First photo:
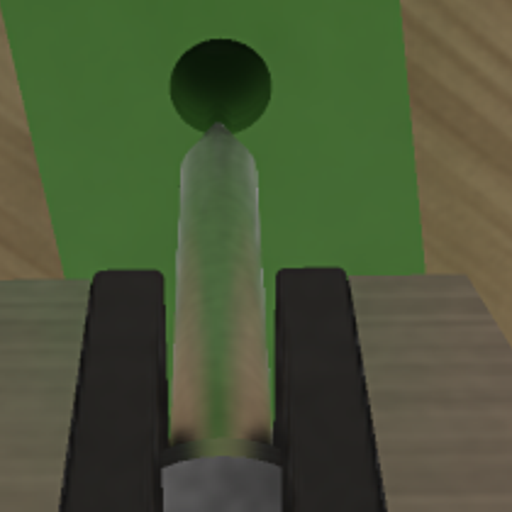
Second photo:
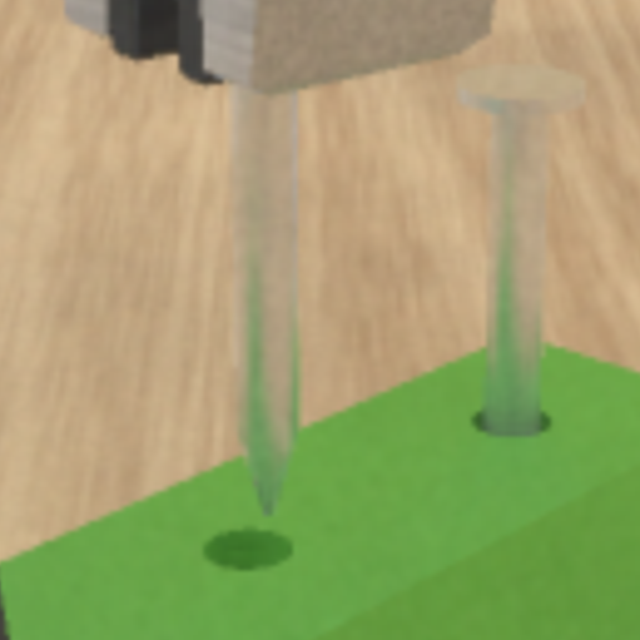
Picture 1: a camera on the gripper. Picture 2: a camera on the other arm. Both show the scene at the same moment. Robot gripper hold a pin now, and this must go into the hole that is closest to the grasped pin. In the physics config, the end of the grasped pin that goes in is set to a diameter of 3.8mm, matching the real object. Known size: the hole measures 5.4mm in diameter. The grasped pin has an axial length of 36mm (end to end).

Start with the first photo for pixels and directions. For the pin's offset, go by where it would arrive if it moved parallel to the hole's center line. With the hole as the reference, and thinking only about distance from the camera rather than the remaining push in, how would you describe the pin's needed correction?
Closer to the camera
